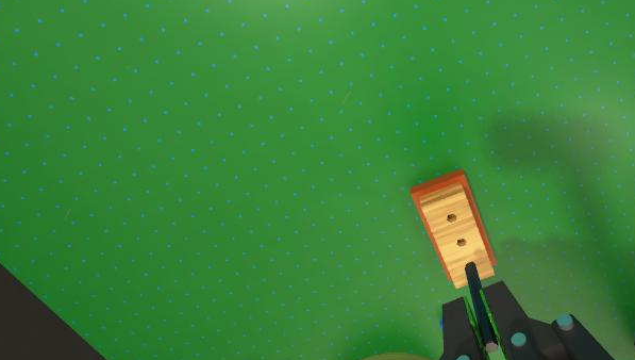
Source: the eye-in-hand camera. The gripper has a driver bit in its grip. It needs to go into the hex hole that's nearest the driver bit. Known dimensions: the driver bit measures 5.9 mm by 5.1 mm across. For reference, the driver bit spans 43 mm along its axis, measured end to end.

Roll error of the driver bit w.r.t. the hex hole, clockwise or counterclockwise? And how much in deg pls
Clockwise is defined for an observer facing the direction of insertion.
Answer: Can't tell exactly from this view: somewhere between 13 deg clockwise and 18 deg counterclockwise. I'd look again from closer, or from another side.
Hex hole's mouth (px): (461, 242)

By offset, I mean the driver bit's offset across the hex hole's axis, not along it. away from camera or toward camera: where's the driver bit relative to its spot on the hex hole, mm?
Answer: toward camera, 6.3 mm

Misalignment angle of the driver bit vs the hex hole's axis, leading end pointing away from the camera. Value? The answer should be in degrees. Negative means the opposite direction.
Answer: 5

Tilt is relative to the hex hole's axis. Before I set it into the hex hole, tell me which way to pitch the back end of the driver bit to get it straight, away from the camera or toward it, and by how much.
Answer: Away from the camera by 5°
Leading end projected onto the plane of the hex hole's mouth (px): (459, 233)
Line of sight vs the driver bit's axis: 40 deg
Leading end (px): (470, 266)

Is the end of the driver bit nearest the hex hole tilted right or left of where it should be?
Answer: right
